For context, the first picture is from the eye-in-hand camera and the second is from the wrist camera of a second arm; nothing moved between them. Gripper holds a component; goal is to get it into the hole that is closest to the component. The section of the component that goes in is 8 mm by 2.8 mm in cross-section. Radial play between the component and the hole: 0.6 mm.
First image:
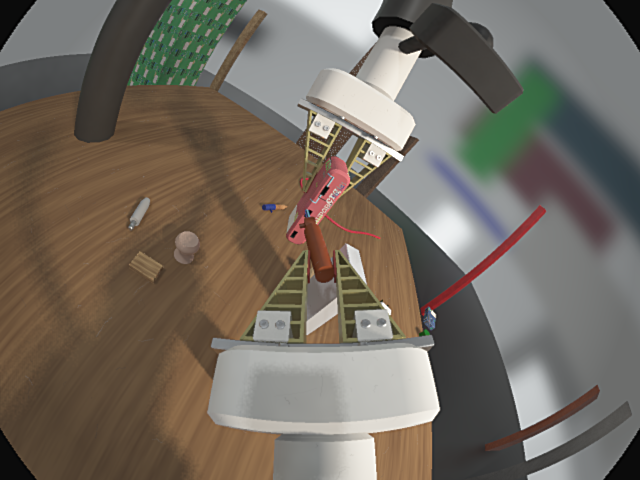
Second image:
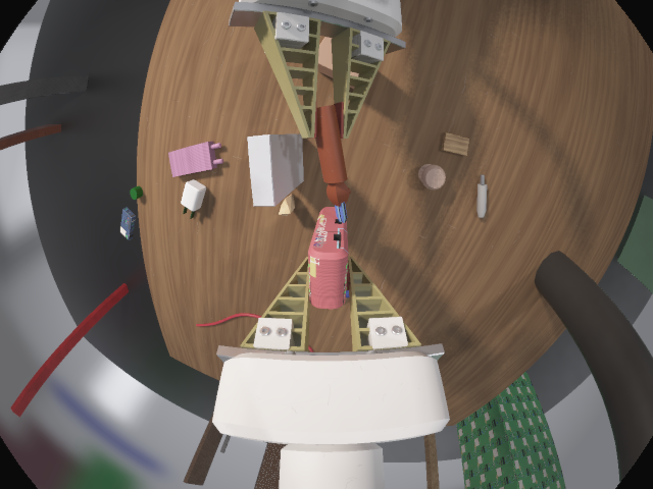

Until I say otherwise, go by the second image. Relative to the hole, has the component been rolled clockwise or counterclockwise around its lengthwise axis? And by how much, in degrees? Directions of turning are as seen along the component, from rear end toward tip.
Can't tell exactly from this view: probably between 32.0 deg counterclockwise and 62.0 deg counterclockwise. I'd look again from closer, or from another side.

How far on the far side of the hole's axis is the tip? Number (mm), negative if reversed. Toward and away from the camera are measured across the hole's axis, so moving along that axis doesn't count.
-1.8

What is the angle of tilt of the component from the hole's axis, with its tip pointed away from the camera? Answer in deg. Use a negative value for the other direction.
5.4

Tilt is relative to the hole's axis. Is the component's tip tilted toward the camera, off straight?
No.

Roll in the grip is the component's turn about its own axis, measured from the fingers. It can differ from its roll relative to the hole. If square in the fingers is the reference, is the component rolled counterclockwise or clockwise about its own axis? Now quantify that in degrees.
Can't tell exactly from this view: probably between 13.0 deg clockwise and 17.0 deg counterclockwise. I'd look again from closer, or from another side.

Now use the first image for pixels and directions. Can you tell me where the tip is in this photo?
[306, 211]

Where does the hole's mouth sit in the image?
[308, 214]

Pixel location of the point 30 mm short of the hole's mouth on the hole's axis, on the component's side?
[306, 235]

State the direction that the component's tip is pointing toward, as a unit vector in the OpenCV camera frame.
[-0.21, -0.65, 0.73]

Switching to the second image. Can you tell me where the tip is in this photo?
[342, 221]

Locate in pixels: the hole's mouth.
[338, 221]

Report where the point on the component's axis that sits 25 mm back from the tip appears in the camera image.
[336, 184]

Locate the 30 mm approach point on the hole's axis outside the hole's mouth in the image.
[339, 175]

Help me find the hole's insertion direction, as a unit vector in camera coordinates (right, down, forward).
[-0.01, 0.91, 0.41]

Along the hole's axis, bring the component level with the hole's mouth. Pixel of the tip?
[342, 222]

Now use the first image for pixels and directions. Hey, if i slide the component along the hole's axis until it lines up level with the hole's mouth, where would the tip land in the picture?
[306, 211]

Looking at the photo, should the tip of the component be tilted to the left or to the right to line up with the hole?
To the right.

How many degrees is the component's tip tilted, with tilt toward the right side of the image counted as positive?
-11.8°
